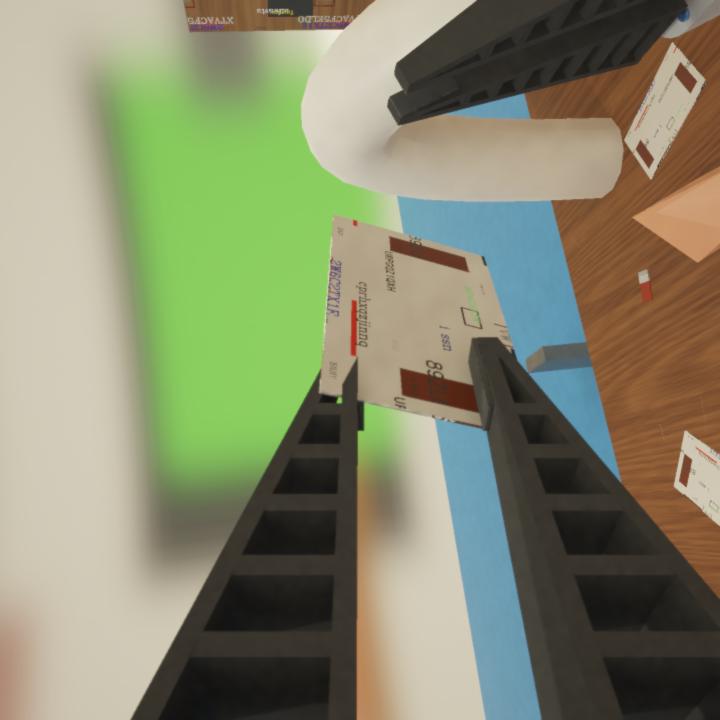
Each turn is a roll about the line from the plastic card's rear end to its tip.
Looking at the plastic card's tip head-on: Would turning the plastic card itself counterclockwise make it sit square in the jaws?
no
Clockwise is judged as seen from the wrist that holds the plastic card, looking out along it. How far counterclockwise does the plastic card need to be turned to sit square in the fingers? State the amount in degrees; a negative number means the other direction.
17
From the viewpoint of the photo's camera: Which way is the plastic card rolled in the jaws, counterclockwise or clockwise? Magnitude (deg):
clockwise, 17 degrees
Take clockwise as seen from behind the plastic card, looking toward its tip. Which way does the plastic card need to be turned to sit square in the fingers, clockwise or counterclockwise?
counterclockwise
